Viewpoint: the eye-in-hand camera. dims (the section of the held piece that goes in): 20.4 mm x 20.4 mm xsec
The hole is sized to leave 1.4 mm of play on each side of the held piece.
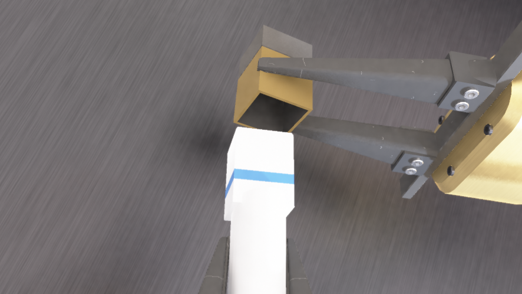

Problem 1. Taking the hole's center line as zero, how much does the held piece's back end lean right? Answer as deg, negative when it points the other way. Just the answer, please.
2
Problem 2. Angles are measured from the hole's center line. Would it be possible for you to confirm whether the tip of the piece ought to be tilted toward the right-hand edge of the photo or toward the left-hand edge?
It ought to be tilted toward the right-hand edge.
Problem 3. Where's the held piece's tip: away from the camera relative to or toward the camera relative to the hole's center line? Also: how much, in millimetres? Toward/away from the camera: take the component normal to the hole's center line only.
toward, 20.9 mm
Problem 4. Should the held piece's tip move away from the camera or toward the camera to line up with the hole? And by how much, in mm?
away, 20.9 mm
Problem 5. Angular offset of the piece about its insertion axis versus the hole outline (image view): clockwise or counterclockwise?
counterclockwise
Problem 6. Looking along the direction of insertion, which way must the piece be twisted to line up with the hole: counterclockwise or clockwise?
clockwise
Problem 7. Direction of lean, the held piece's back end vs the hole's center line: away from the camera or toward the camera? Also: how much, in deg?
away, 8°
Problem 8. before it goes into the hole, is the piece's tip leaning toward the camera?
yes
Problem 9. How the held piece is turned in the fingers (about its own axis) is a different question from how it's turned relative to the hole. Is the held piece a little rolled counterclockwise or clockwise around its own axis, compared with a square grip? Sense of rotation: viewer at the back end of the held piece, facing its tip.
clockwise
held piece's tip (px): [259, 141]
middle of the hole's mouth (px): [272, 116]
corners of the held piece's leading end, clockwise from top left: [237, 126], [291, 133], [278, 155], [229, 150]
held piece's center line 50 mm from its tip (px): [255, 281]
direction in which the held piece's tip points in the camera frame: [0.02, -0.88, 0.47]
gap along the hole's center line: 28.3 mm
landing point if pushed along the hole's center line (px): [263, 84]
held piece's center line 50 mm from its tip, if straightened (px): [249, 275]
